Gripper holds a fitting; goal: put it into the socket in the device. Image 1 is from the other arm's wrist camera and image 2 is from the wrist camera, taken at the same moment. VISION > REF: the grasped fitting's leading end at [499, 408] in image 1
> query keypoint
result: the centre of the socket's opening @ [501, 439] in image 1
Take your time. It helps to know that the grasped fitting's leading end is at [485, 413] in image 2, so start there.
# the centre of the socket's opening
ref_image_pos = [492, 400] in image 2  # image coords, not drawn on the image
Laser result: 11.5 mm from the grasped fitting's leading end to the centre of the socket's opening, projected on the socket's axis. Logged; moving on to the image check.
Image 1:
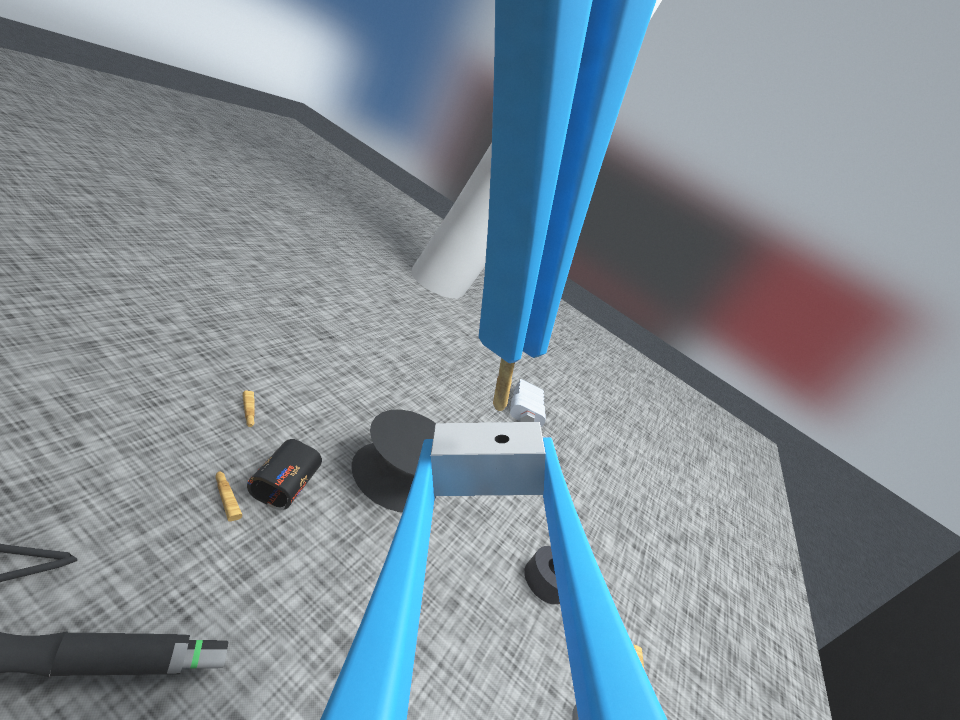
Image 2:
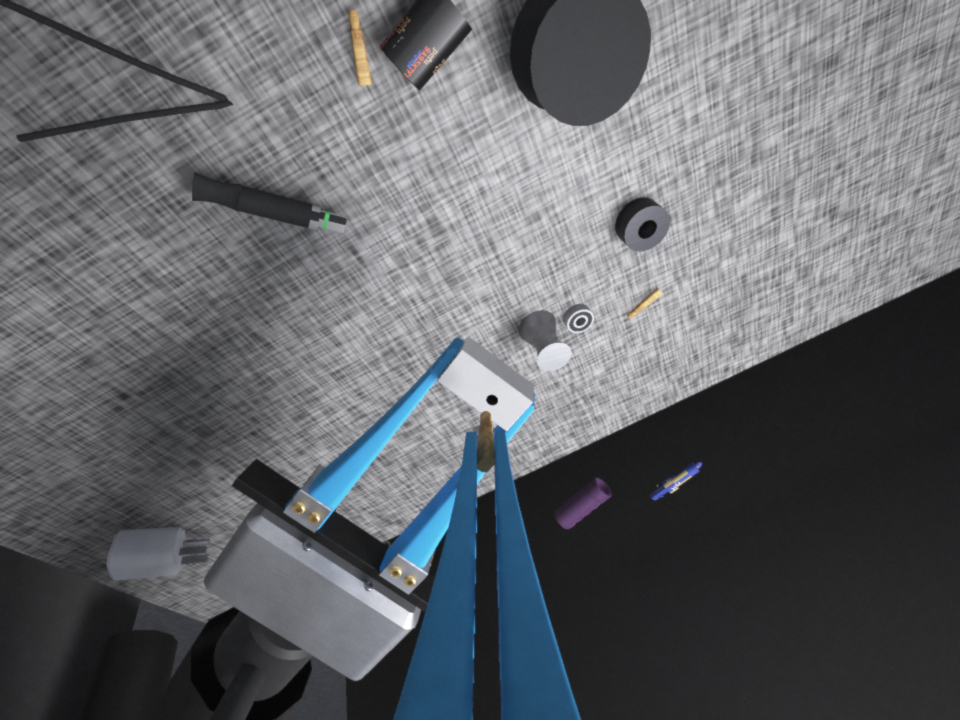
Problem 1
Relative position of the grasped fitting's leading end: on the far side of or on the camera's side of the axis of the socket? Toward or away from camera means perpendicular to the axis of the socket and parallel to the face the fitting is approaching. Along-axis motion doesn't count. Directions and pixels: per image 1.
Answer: camera's side
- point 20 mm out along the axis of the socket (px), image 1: [501, 382]
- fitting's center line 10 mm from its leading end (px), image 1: [504, 379]
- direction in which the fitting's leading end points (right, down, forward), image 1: [-0.14, 0.88, 0.45]
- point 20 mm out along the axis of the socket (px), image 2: [485, 425]
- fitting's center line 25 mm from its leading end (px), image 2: [485, 456]
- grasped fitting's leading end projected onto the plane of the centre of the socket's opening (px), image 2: [489, 399]
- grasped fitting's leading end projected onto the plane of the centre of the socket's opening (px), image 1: [499, 440]
